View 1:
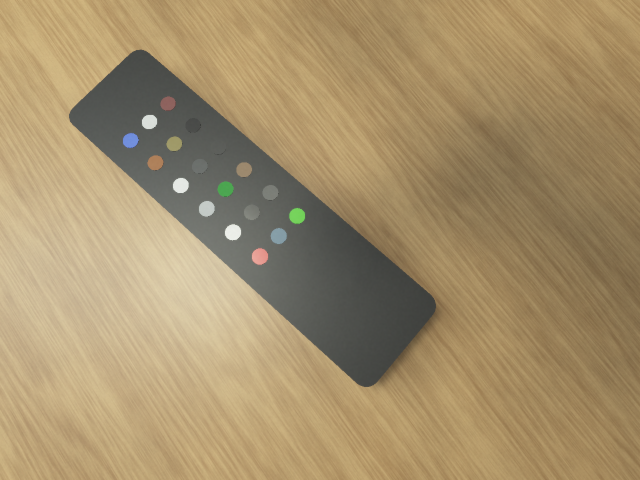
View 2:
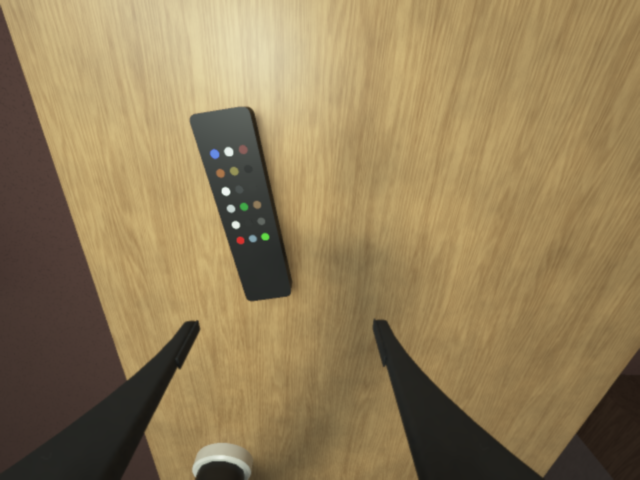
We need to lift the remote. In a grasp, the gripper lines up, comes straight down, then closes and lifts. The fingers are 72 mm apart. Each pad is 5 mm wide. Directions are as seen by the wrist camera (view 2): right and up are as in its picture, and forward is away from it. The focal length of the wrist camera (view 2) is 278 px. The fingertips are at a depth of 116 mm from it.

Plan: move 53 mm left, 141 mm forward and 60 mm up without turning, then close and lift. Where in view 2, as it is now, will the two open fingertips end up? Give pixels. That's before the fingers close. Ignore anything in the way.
[208, 212] and [287, 213]

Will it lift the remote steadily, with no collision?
Yes.
